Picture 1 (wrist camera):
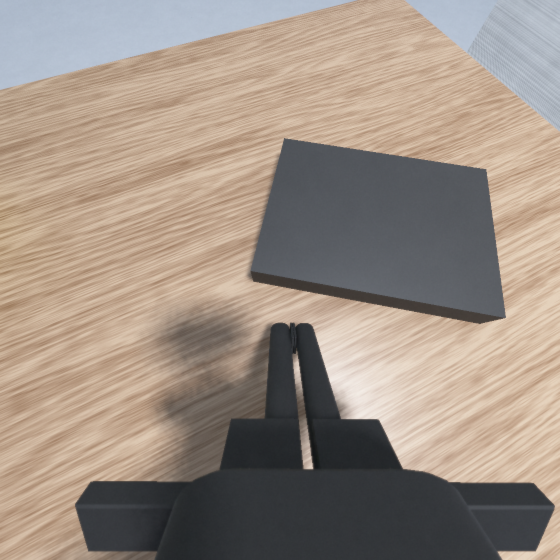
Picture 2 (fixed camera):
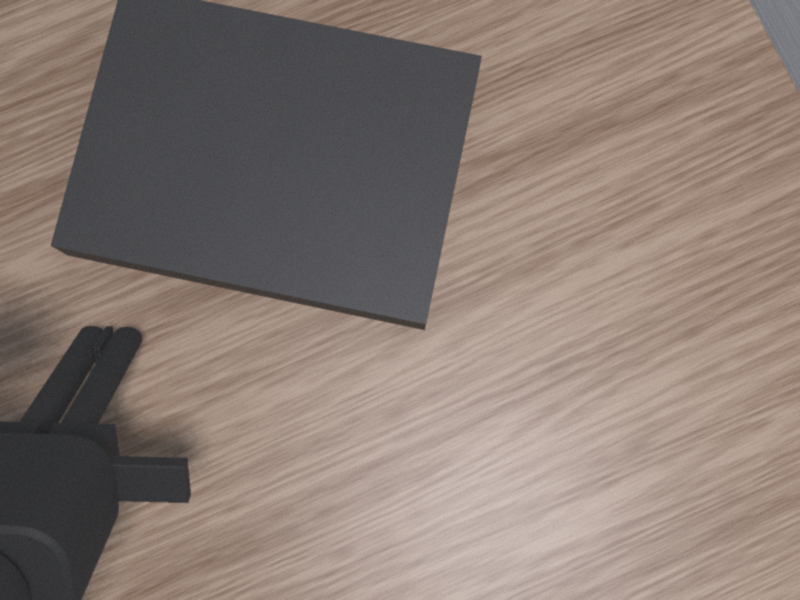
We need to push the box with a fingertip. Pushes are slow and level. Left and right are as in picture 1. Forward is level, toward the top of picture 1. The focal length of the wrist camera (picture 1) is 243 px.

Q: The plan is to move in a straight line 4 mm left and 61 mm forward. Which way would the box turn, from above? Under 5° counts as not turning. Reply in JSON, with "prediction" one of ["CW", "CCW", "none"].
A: {"prediction": "CW"}

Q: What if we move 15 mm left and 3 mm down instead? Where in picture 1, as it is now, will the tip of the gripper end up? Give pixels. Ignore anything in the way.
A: (269, 330)

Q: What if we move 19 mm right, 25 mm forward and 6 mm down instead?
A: (316, 296)

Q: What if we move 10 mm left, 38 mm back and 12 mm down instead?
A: (276, 391)
